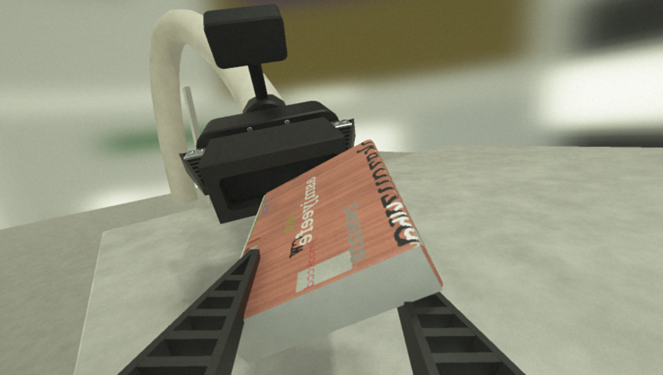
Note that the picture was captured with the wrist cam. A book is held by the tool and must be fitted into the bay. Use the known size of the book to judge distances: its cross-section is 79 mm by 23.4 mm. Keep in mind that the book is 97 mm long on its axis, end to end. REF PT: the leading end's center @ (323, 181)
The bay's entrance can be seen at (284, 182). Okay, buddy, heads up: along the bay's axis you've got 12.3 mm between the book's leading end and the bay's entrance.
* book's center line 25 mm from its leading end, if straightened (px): (333, 199)
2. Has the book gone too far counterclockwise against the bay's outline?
Yes
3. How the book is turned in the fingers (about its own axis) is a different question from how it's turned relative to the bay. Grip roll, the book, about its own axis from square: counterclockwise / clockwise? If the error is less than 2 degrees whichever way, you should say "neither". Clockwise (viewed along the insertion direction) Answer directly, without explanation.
counterclockwise
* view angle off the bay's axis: 25 degrees
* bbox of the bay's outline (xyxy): [216, 152, 343, 212]
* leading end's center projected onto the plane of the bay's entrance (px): (319, 173)
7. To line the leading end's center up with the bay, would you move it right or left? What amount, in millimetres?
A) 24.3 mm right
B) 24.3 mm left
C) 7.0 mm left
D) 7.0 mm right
B
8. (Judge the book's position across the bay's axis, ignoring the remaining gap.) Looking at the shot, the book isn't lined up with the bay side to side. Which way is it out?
Right
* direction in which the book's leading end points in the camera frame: [-0.02, -0.47, 0.88]
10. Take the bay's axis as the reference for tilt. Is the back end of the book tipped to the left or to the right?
left
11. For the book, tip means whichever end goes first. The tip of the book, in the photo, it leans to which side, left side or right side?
right
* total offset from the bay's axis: 24.7 mm
